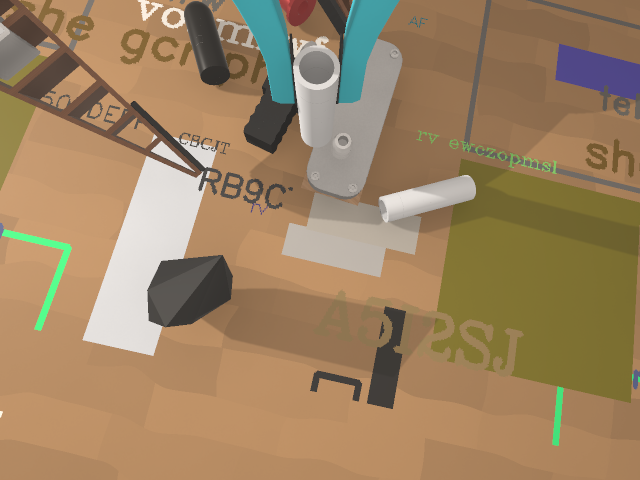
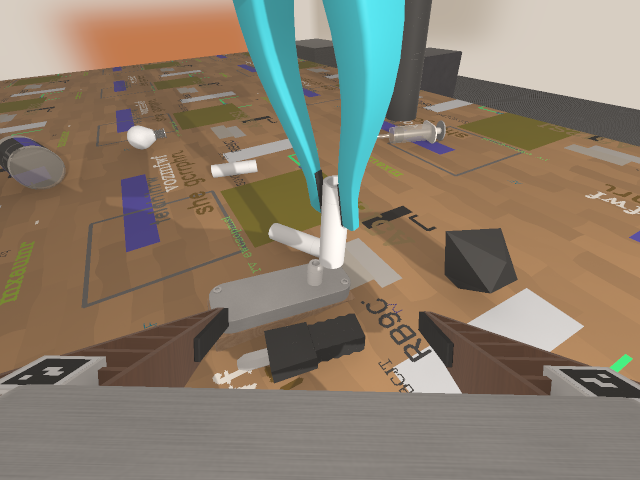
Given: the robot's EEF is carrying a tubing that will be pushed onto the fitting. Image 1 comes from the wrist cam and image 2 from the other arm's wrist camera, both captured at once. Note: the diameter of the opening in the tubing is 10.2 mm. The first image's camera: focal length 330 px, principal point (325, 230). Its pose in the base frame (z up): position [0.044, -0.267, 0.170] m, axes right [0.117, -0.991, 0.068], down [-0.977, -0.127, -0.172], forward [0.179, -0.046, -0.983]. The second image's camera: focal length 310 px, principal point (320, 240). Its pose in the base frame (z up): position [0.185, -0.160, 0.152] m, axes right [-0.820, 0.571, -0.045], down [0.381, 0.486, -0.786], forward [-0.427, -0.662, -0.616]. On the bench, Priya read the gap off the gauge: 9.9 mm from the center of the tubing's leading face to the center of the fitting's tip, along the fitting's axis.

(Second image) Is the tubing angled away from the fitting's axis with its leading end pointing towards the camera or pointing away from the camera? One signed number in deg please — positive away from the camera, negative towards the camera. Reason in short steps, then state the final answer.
If it were straight, the tubing would be seen about 51° from end-on
It's seen about 49° from end-on
Its back end leans 51 - 49 = 2° towards the camera, so its leading end points away from the camera
So: 2

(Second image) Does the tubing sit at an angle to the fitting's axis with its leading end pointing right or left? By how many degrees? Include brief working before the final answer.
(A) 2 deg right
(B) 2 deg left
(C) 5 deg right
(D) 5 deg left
Leading end at (331, 261)
30 mm back along its center line: (335, 215)
If it were straight, that would be at (336, 214)
The difference has a component of 1.7 px left
At about 2.01 px/mm, that's 1.7 / 2.01 = 0.8 mm
Its back end leans asin(0.8 / 30) = 2° that way, so its leading end points right
So: A

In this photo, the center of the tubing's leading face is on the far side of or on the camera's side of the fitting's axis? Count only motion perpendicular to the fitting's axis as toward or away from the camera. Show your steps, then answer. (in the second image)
The second image: leading end at (331, 261), fitting at (315, 263)
The first image: leading end at (316, 132), fitting at (343, 140)
Let g be the gap along the axis, d the offset away from the second image's camera, and s the offset to the right in the second image
s ≈ 8.8 mm
In the second image it looks 1.9 mm out along the axis: 0.77 g + 0.63 d - 0.02 s = 1.9
In the first image it looks -12.1 mm across the axis (right is positive): 0.85 d - 0.52 s = -12.1
Solving: g = 9.9 mm, d = -8.9 mm
So: Camera's side

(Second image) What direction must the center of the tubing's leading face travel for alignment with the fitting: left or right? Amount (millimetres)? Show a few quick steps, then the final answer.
Leading end at (331, 261), fitting at (315, 263)
Gap along the axis ≈ 9.9 mm
Pushed straight on, it lands at (329, 274)
Its miss has a component of 15.0 px right
Scale that way ≈ 1.71 px/mm
Offset = 15.0 / 1.71 = 8.8 mm
So: Left, 8.8 mm
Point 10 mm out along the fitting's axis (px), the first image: (345, 133)
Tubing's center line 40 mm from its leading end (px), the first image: (316, 82)
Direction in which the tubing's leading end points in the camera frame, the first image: [-0.03, 0.10, 0.99]
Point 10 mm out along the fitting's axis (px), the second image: (316, 249)
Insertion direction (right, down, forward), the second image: [-0.07, 0.82, 0.57]
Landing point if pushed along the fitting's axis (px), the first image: (316, 140)
